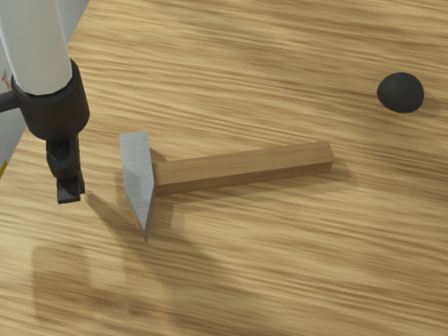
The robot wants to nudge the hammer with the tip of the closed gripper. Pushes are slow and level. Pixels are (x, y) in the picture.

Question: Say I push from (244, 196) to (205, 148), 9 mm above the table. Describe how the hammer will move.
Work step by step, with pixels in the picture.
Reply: In the picture, it goes mostly up.
The center of mass is at (148, 176).
The push's line passes right of the center of mass.
Pushing up, right of the center of mass, turns it counterclockwise.
Answer: It slides, and turns counterclockwise by about 35° (seen from above).
